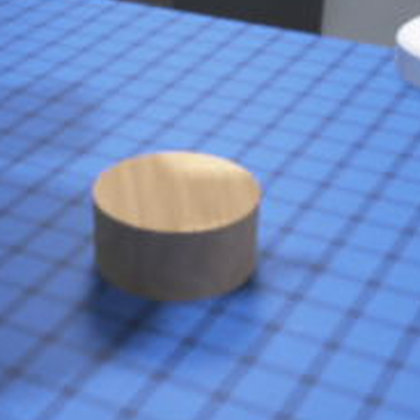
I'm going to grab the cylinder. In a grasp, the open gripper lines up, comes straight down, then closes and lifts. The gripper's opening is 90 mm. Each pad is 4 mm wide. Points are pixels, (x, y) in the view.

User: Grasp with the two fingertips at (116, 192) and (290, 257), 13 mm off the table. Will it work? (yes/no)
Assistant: yes
